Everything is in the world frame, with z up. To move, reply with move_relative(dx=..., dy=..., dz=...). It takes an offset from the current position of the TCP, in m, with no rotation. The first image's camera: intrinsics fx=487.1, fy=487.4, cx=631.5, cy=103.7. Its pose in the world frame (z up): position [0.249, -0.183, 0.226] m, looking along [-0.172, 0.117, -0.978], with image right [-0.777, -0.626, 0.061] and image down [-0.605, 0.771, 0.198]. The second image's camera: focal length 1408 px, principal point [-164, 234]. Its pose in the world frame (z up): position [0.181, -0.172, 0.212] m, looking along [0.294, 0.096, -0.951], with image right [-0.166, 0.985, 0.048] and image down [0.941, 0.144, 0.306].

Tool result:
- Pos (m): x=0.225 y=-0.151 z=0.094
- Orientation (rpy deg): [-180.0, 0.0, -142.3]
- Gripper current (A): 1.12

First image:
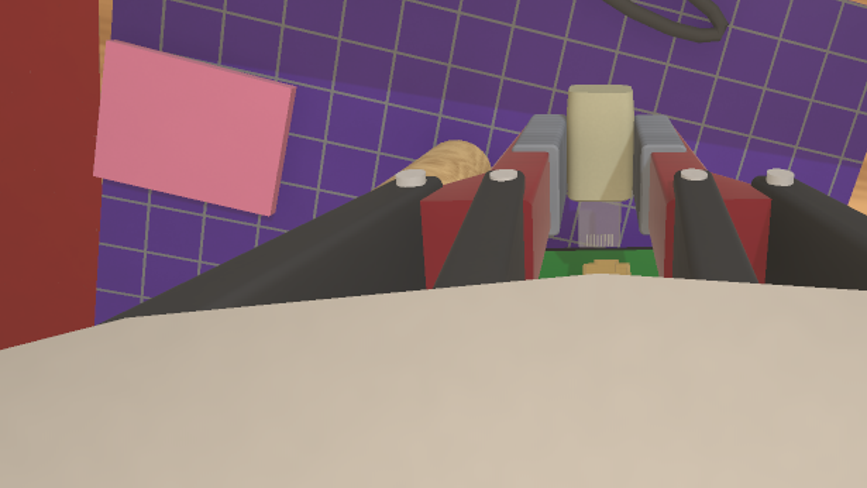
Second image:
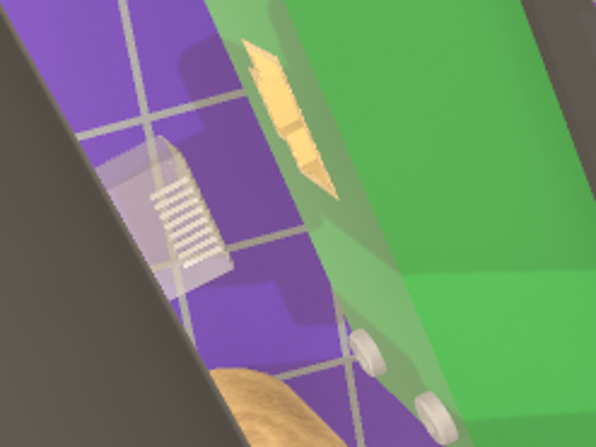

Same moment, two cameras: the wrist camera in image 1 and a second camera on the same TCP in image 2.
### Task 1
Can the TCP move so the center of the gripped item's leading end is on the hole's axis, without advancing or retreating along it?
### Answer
move_relative(dx=-0.002, dy=-0.001, dz=-0.002)
